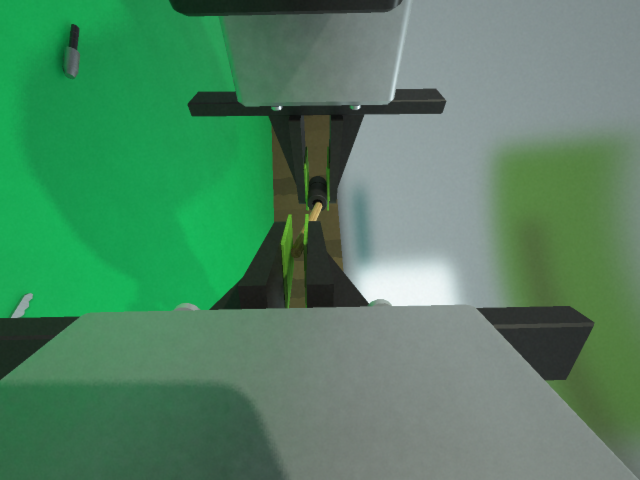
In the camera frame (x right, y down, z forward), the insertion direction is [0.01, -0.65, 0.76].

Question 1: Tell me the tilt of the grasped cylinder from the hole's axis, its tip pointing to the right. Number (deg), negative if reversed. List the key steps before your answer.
Tip at (318, 205)
50 mm back along its center line: (299, 244)
If it were straight, that would be at (317, 271)
The difference has a component of 17.8 px to the left
At about 2.48 px/mm, that's 17.8 / 2.48 = 7.2 mm
Its back end leans asin(7.2 / 50) = 8° that way, so its tip points to the right
=> 8

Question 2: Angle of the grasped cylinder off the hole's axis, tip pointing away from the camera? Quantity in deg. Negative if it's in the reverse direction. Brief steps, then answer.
If it were straight, the grasped cylinder would be seen about 33° from end-on
It's seen about 19° from end-on
Its back end leans 33 - 19 = 14° nearer to the camera, so its tip points further from the camera
=> 14

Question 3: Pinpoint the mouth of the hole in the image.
(317, 203)

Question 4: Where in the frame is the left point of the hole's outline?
(312, 203)

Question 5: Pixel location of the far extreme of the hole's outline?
(317, 208)

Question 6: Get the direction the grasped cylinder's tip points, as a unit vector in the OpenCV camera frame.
[0.15, -0.43, 0.89]

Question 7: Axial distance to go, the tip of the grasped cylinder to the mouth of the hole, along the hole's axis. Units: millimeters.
0.7 mm

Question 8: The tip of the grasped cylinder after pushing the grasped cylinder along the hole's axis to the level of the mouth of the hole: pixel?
(318, 205)
